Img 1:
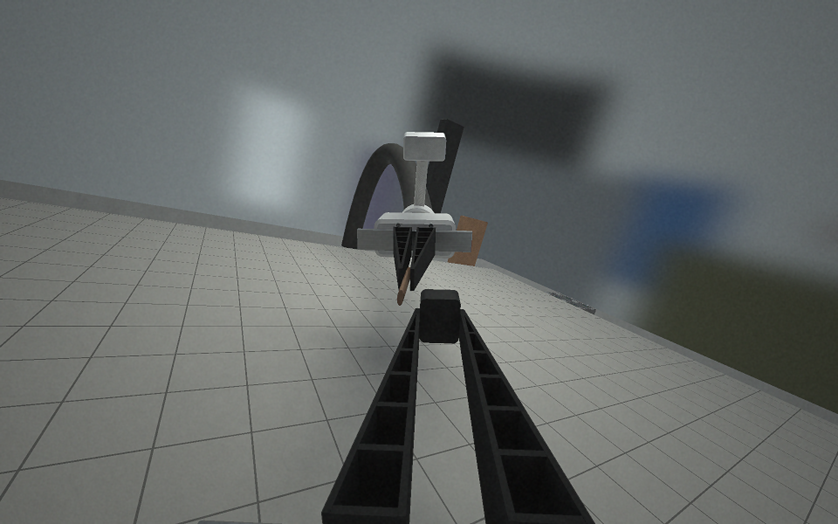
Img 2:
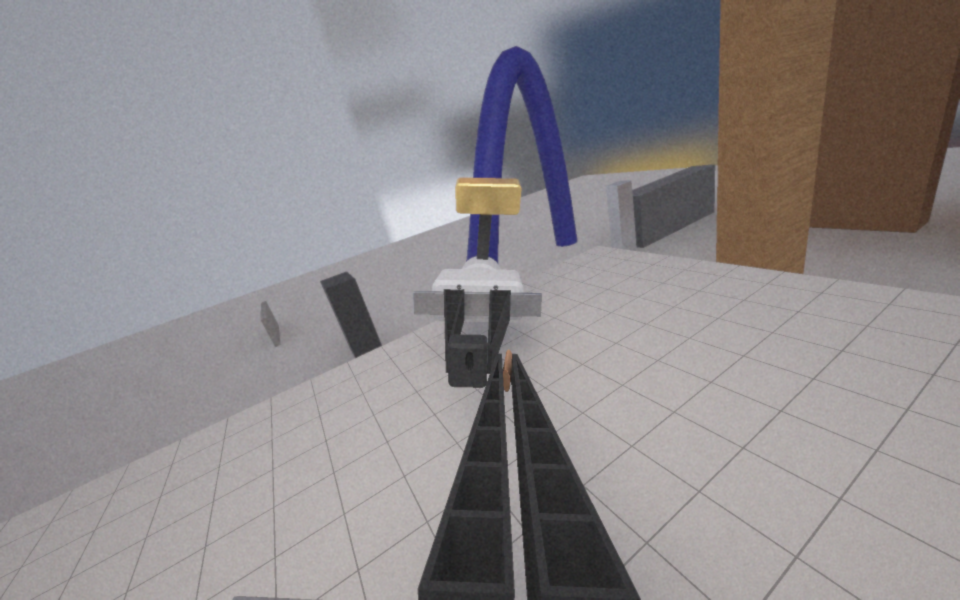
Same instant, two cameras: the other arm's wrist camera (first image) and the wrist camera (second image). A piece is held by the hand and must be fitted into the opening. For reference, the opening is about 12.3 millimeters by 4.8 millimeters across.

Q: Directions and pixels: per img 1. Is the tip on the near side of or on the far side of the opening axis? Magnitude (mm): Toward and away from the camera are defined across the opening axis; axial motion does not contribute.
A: 1.2 mm to the near side

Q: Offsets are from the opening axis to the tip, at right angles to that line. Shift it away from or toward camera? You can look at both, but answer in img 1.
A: Away
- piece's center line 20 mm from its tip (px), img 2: (507, 371)
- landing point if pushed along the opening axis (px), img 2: (509, 358)

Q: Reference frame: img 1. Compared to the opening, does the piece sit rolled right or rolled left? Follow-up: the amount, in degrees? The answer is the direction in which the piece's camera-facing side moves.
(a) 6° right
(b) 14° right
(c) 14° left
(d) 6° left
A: a

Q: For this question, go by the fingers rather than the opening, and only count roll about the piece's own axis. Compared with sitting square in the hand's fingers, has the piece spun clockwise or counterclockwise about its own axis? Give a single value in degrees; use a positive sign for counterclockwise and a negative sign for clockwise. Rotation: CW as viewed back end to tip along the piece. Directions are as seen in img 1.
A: 6
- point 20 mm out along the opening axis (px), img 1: (436, 290)
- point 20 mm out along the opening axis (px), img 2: (467, 378)

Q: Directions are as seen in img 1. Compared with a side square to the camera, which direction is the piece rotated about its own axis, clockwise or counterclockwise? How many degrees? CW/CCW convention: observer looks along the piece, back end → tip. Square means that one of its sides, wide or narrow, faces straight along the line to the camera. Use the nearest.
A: 11° clockwise
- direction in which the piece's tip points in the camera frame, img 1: [-0.13, 0.42, -0.90]

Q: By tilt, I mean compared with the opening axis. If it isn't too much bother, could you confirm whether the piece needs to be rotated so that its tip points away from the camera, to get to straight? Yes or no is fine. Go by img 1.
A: No
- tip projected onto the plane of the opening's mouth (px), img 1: (400, 298)
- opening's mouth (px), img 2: (469, 361)
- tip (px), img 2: (509, 359)
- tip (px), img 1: (400, 298)
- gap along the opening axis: 0.9 mm
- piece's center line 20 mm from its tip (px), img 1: (405, 282)
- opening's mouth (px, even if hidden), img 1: (436, 303)

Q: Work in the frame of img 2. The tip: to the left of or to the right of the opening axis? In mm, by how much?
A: 22.8 mm right

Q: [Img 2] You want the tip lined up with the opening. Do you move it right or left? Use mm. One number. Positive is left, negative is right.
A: 22.8

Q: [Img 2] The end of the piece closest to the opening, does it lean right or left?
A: It leans right.
